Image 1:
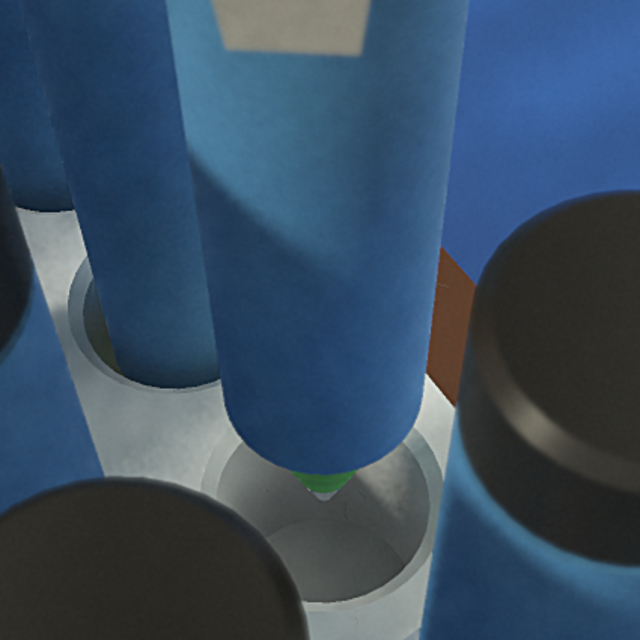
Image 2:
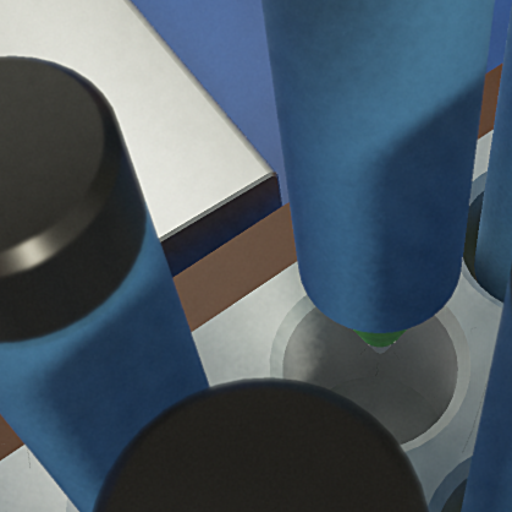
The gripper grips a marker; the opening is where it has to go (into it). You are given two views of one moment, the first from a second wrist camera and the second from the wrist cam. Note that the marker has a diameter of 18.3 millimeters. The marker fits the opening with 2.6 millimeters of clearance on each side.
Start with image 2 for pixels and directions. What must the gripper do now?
It's lined up and straight, so slide it straight in.
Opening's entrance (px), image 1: x=322, y=495
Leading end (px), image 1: x=324, y=492
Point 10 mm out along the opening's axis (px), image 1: x=321, y=452
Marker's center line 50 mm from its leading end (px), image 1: x=319, y=190
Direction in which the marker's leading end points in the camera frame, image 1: [0.05, 0.52, 0.85]
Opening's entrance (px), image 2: x=369, y=361
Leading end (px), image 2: x=380, y=346
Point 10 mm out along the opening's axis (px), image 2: x=368, y=326
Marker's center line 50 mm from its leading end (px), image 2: x=378, y=102
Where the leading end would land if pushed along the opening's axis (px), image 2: x=380, y=358
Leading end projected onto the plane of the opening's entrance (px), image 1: x=324, y=507
